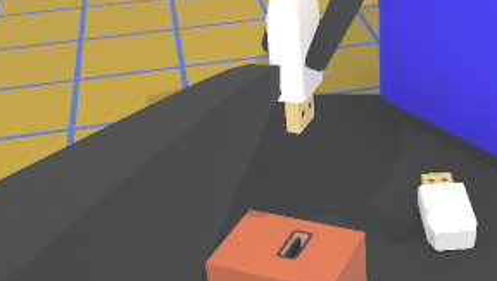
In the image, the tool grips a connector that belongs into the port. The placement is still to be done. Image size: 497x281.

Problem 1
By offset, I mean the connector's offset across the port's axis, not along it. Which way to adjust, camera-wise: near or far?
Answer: Near.
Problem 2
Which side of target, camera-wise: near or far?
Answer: Far.
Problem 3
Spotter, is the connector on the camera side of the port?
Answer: No
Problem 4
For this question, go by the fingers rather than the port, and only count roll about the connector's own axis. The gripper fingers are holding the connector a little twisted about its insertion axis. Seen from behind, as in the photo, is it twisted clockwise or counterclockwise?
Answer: Counterclockwise
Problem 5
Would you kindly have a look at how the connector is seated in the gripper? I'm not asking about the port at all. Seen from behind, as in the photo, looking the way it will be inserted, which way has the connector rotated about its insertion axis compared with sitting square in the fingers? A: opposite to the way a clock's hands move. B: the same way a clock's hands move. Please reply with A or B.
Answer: A
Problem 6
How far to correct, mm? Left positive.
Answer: 5.0 mm
